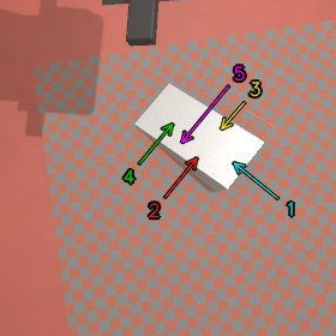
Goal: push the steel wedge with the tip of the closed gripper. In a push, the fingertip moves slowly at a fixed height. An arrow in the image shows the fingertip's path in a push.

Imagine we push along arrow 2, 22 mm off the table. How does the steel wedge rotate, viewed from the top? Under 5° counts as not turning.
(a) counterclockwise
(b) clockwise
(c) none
c
